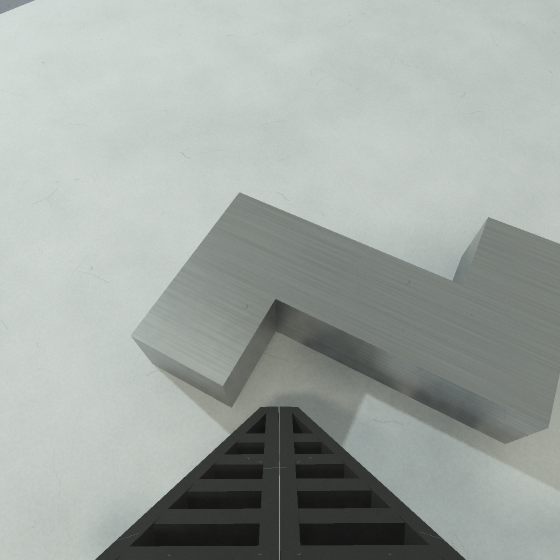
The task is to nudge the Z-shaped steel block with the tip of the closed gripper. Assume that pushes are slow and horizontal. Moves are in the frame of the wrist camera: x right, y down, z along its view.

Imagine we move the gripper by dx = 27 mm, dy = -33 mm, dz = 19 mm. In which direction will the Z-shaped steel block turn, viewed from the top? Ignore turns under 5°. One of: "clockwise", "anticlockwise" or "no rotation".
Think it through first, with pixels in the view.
The push goes from (279, 427) to (367, 299).
In the view, it goes mostly up.
The center of mass is at (363, 309).
The push's line passes through the center of mass.
Pushing up, through the center of mass, slides it with almost no turn.
Answer: no rotation

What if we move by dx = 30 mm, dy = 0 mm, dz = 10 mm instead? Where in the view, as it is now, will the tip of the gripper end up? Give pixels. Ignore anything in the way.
(385, 415)
